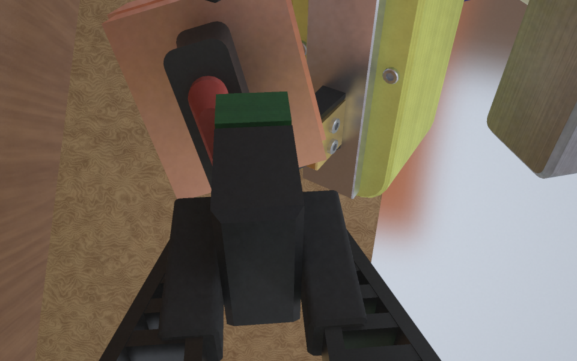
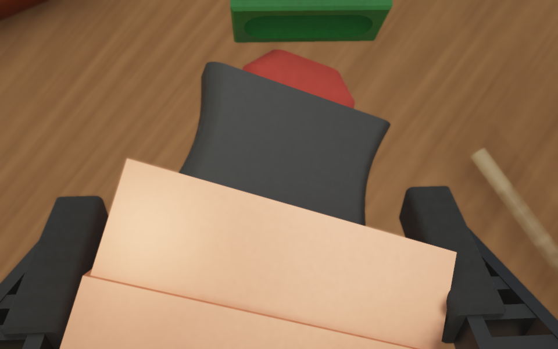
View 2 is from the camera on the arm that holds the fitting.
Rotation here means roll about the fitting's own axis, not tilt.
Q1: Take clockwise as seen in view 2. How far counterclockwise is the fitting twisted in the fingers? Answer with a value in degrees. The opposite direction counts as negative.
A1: -14.0

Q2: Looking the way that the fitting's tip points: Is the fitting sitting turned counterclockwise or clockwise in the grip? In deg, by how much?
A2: Clockwise, 14.0 degrees

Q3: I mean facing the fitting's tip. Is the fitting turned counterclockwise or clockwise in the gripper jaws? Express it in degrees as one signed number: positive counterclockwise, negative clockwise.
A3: 14.0

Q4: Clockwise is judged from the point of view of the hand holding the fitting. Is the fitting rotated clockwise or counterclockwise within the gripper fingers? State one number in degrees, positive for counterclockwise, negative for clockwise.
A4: -14.0

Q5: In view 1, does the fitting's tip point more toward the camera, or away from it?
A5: Toward
